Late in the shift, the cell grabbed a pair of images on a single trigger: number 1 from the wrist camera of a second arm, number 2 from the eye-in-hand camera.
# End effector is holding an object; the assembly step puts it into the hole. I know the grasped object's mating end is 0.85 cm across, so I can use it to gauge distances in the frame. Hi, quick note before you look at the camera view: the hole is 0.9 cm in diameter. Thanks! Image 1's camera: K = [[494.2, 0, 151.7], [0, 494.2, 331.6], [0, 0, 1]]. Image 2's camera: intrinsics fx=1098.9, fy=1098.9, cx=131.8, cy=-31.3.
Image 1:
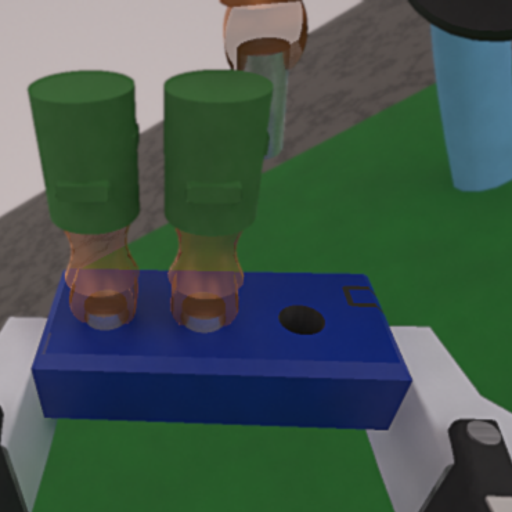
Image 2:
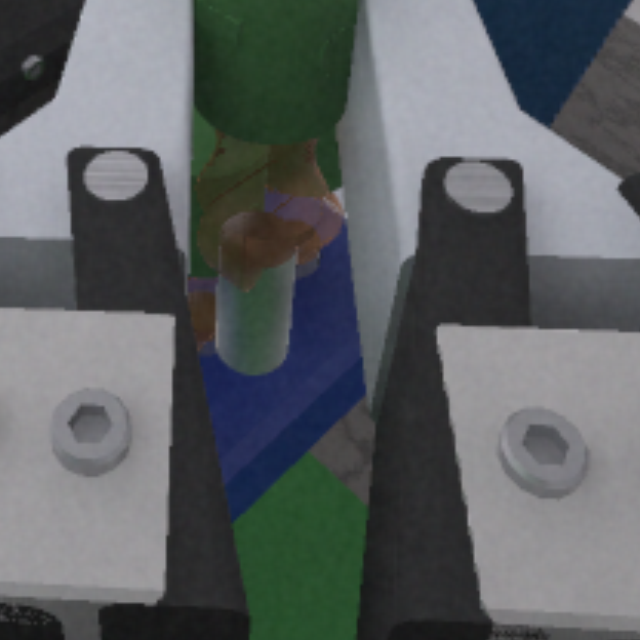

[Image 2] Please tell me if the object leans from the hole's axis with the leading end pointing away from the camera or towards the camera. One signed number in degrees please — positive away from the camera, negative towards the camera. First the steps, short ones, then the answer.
Leading end at (251, 345)
30 mm back along its center line: (264, 151)
If it were straight, that would be at (264, 178)
The difference has a component of 28.9 px away from the camera
At about 7.7 px/mm, that's 28.9 / 7.7 = 3.8 mm
Its tail end leans asin(3.8 / 30) = 7° that way, so its leading end points towards the camera
Answer: -7
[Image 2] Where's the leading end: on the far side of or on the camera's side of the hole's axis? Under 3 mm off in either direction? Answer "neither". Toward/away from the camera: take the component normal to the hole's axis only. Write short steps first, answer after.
Image 2: leading end at (251, 345), hole at (101, 411)
Image 1: leading end at (259, 149), hole at (301, 319)
Let g be the gap along the axis, d the offset away from image 2's camera, and s the offset to the right in image 2
s ≈ 19.0 mm
In image 2 it looks 5.2 mm out along the axis: 0.48 g + 0.87 d - 0.11 s = 5.2
In image 1 it looks 29.2 mm out along the axis: 0.77 g - 0.58 d + 0.27 s = 29.2
Solving: g = 26.5 mm, d = -6.3 mm
Answer: camera's side
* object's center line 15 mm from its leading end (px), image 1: (262, 63)
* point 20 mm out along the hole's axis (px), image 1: (323, 229)
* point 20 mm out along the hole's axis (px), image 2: (94, 329)
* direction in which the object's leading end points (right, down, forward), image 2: [0.01, 0.85, 0.53]
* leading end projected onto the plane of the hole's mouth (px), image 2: (243, 457)
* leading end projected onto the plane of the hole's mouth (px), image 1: (244, 266)
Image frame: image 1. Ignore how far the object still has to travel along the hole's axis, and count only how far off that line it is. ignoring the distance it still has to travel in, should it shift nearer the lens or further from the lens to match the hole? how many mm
nearer the lens, 15.0 mm
